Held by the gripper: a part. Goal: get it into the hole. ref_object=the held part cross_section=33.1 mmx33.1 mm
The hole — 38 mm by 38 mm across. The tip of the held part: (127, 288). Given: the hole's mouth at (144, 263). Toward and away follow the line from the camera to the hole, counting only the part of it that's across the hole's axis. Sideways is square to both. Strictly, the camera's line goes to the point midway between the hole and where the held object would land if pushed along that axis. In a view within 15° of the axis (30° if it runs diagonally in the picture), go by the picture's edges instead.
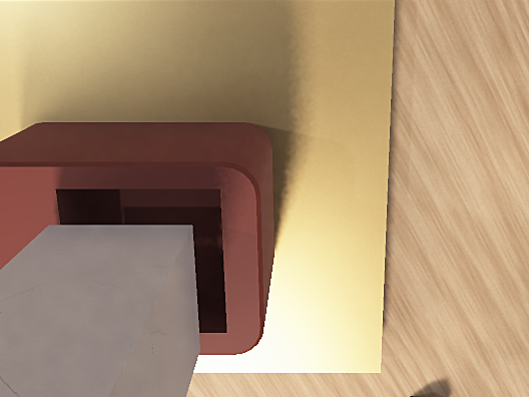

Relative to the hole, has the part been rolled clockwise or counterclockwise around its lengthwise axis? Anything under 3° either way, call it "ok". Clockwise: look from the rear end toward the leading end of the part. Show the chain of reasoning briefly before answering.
Across its leading end, its midline runs from (60, 288) to (195, 288)
Matched to the hole, that would run from (60, 288) to (195, 288)
So it's rolled about 0°
Final answer: ok
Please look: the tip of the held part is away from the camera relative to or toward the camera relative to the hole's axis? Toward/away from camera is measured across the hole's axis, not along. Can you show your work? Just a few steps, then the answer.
Leading end at (127, 288), hole at (144, 263)
Gap along the axis ≈ 2.5 mm
Pushed straight in, it lands at (130, 283)
Its miss has a component of 24.0 px away from the camera
Scale that way ≈ 3.69 px/mm
Offset = 24.0 / 3.69 = 6.5 mm
Final answer: Away
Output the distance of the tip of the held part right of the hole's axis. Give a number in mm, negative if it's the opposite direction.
-0.4
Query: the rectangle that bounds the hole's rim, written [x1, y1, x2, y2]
[55, 188, 227, 332]
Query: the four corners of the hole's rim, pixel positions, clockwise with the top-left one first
(55, 188), (220, 188), (227, 332), (74, 332)
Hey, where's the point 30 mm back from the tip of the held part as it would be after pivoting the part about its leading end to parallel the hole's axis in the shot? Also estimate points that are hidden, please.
(80, 365)
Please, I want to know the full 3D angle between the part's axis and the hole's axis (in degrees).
0°
